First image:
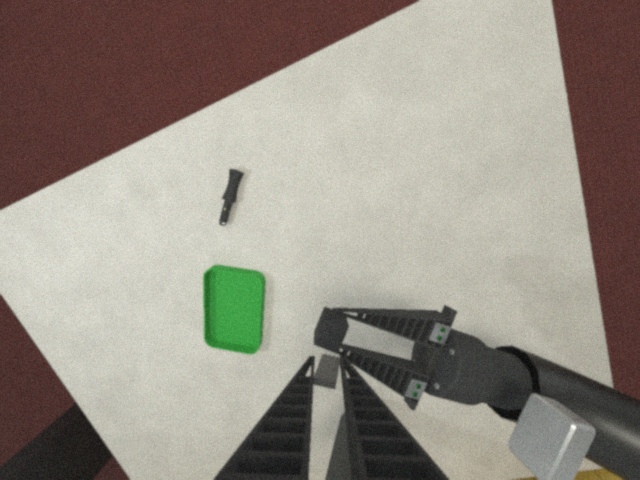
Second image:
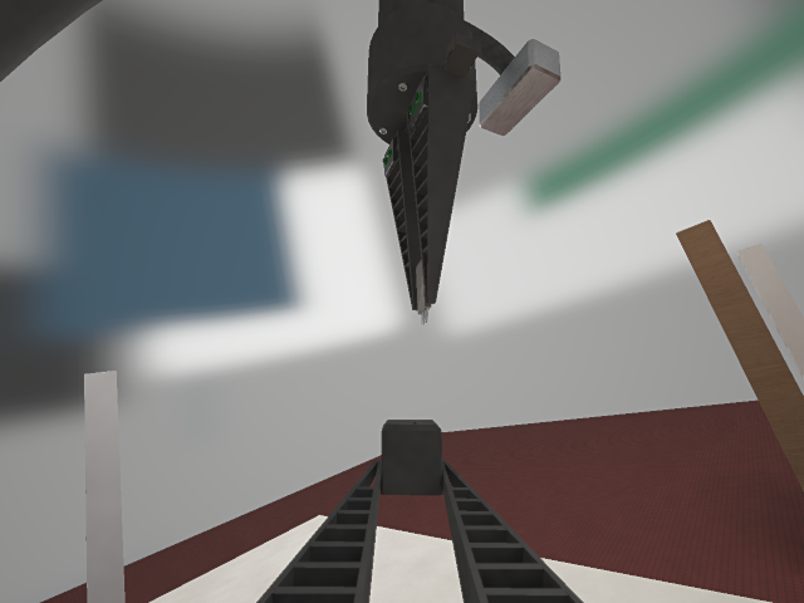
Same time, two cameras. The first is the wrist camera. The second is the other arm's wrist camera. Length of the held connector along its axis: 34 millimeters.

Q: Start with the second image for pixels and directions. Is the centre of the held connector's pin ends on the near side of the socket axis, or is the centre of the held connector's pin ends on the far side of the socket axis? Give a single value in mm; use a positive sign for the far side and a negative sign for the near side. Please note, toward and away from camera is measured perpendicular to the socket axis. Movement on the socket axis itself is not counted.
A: 6.4
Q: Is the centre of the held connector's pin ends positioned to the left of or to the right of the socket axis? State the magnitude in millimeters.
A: right, 5.1 mm
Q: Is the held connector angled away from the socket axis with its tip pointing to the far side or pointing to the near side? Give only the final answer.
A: near side
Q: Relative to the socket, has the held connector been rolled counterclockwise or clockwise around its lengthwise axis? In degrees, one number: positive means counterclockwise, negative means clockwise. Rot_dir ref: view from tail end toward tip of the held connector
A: 15
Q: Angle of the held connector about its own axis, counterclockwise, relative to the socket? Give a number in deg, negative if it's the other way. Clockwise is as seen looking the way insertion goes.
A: 15
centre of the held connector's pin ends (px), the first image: (332, 353)
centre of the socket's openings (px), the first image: (334, 335)
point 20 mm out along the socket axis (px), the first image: (335, 346)
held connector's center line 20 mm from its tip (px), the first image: (328, 369)
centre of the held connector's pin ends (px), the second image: (425, 323)
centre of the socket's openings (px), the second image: (414, 422)
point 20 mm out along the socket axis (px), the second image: (414, 376)
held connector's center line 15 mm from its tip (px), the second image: (423, 295)
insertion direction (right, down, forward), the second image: [-0.01, 0.97, -0.23]
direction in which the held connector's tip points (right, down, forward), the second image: [0.02, 0.93, -0.37]
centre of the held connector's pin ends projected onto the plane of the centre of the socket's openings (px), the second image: (425, 420)
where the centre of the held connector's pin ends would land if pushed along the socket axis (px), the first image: (330, 325)
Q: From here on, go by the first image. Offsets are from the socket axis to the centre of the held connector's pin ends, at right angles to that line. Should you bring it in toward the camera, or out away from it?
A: Out away from it
